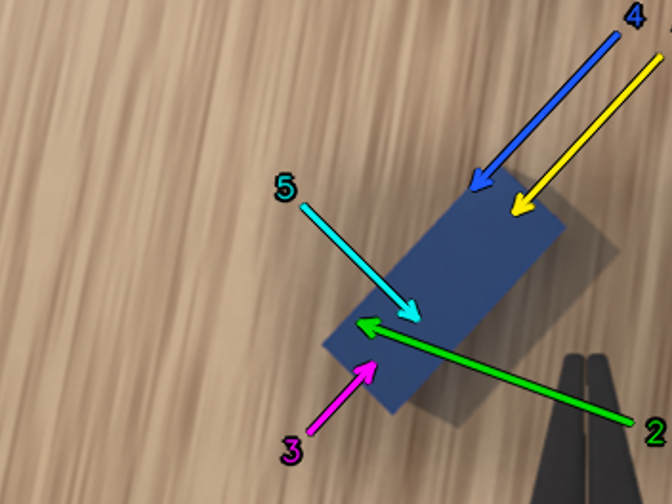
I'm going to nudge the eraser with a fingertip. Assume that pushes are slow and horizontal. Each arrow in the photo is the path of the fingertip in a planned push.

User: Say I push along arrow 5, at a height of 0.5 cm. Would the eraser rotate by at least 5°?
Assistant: Yes
